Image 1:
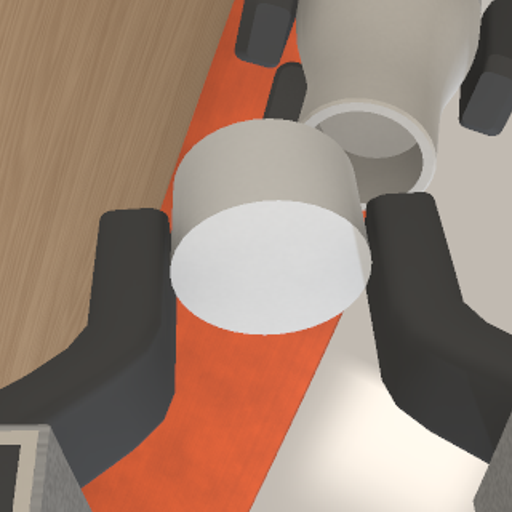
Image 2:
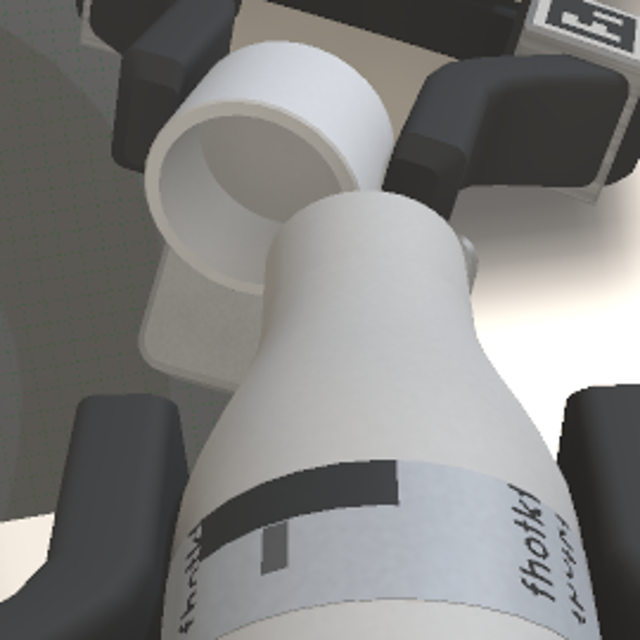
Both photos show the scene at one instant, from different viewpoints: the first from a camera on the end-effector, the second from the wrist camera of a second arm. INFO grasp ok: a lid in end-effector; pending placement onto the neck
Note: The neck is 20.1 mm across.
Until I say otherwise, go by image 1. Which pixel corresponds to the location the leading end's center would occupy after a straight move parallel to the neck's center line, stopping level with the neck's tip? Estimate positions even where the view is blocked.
(276, 152)
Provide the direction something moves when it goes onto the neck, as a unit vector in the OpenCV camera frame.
[0.23, -0.71, 0.67]
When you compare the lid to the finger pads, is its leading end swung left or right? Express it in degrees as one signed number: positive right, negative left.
0
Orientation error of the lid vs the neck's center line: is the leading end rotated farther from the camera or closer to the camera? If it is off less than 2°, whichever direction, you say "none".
farther
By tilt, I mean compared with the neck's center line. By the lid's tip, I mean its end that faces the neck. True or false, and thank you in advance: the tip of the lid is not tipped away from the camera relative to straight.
False
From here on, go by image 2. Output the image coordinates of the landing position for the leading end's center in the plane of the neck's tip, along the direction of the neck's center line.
(246, 248)
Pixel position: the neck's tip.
(365, 271)
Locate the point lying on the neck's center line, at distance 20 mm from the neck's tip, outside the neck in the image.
(360, 163)
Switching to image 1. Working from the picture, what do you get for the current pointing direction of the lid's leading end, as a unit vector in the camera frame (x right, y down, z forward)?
[-0.04, -0.72, 0.69]
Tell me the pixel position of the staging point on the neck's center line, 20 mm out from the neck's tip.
(342, 267)
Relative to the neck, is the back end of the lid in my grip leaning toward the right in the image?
Yes
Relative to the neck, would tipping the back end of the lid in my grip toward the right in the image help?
No
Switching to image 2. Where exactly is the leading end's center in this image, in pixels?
(250, 203)
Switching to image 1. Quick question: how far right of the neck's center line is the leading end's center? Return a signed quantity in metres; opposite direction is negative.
-0.0118
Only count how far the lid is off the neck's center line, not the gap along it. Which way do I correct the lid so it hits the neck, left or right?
right
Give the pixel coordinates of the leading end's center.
(264, 189)
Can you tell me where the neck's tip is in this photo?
(363, 159)
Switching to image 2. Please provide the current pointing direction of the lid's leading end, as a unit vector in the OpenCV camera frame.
[-0.25, 0.63, -0.73]
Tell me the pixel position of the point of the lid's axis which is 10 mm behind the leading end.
(278, 157)
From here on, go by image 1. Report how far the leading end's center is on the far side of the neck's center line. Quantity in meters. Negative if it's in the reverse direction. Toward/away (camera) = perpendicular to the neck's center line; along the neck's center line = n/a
0.0026
